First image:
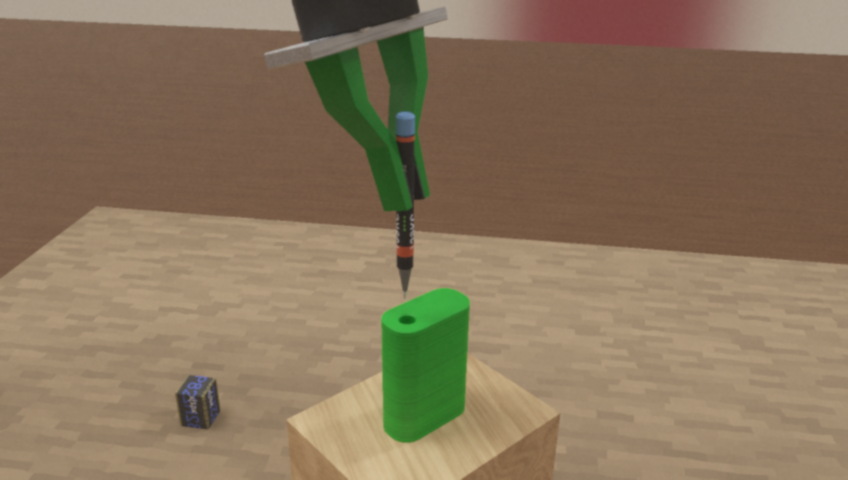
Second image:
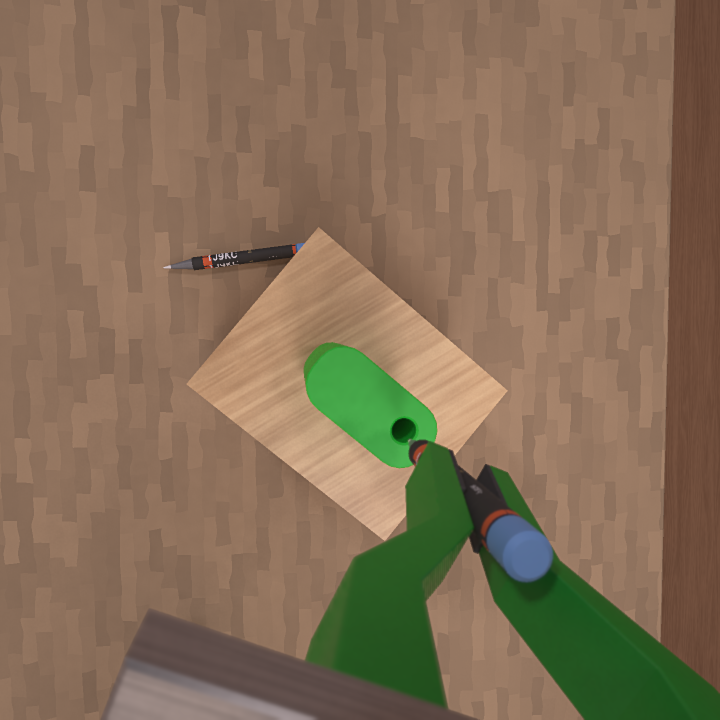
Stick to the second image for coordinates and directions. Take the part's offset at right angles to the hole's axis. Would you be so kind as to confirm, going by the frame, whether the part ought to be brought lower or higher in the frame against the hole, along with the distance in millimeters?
Higher, 1.2 mm
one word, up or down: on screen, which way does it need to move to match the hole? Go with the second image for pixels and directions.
up
